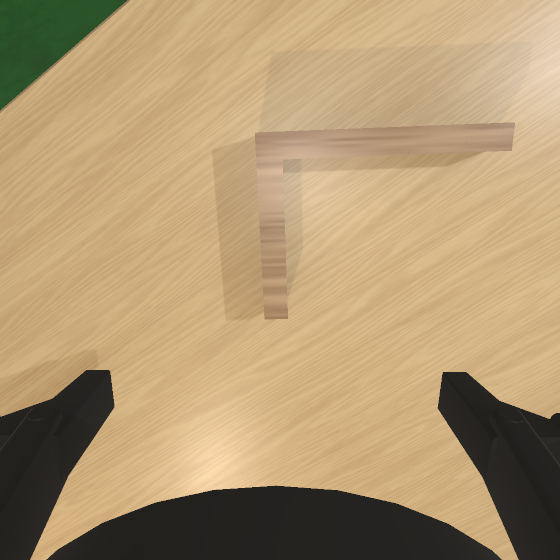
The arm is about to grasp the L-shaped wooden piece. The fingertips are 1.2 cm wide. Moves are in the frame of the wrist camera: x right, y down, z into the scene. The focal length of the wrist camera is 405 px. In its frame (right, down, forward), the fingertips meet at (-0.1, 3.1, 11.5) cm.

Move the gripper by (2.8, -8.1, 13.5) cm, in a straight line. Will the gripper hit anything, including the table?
No.

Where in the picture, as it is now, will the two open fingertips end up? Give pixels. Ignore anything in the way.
(248, 199) and (398, 200)

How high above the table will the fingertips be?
3.0 cm
